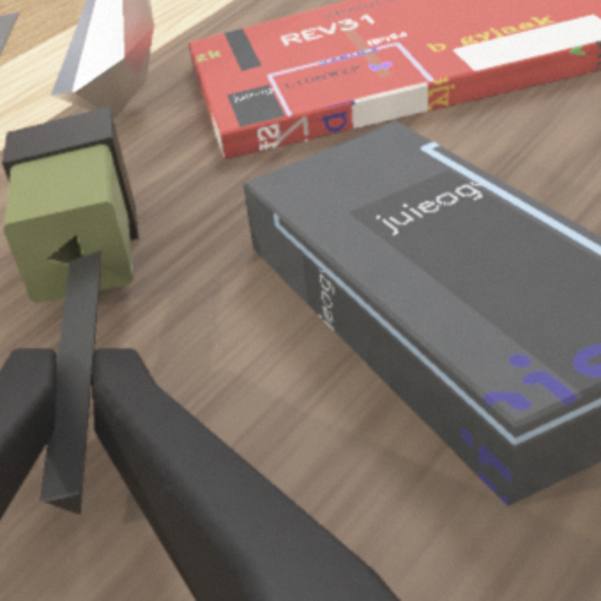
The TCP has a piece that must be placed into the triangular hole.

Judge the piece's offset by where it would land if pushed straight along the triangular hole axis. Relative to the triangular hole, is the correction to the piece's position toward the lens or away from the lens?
Toward the lens
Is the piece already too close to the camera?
No
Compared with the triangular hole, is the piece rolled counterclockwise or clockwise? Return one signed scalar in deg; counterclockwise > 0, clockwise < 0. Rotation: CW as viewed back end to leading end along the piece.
-15
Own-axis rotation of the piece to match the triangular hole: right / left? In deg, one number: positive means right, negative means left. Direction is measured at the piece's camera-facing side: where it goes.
-15
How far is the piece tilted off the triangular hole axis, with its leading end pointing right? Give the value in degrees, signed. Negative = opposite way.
5
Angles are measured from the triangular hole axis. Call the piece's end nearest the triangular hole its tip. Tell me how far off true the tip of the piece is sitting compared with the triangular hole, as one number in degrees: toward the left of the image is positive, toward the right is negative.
-5°
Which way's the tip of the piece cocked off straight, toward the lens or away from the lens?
Toward
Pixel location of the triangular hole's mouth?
(69, 254)
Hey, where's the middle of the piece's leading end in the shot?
(90, 261)
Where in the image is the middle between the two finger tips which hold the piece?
(74, 374)
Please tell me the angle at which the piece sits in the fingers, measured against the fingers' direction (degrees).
32°
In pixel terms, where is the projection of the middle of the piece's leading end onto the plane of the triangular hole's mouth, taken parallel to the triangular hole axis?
(90, 257)
